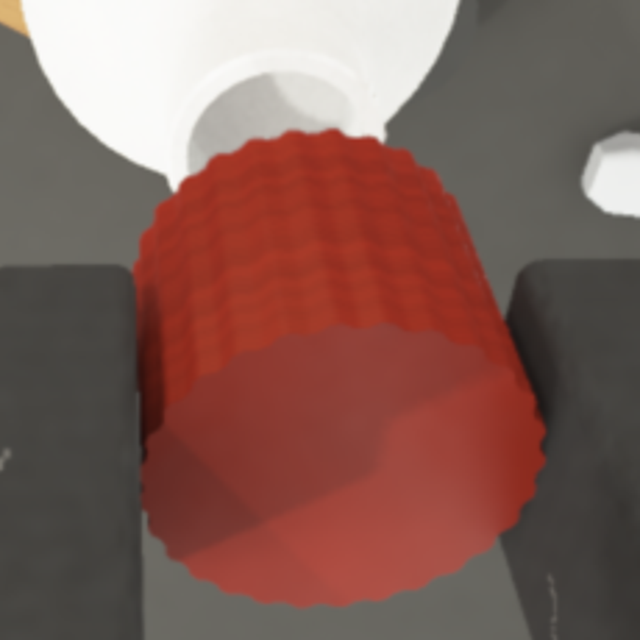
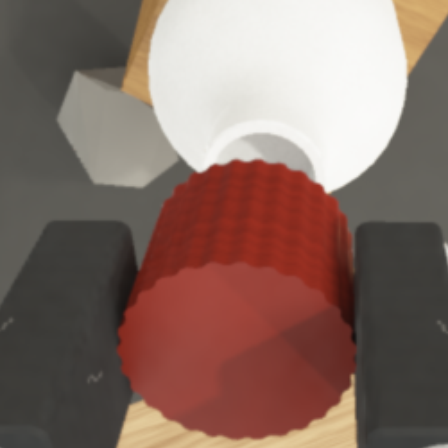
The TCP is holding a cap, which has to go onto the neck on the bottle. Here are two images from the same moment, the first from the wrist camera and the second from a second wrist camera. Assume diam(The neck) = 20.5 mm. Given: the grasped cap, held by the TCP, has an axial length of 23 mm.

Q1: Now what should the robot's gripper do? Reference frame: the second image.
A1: It's lined up and straight, so push it straight on.
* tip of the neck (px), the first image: [275, 155]
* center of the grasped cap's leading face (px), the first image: [298, 279]
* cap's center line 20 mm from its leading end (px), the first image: [332, 450]
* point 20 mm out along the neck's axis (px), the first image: [300, 282]
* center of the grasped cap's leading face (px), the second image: [254, 246]
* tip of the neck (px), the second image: [264, 180]
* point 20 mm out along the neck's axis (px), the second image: [253, 251]
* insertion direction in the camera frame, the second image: [0.01, -0.58, 0.81]
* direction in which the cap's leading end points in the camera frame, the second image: [0.01, -0.58, 0.81]
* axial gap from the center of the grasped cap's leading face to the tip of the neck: 19.2 mm
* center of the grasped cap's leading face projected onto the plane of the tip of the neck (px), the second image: [264, 179]
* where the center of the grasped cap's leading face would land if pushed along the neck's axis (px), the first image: [275, 157]
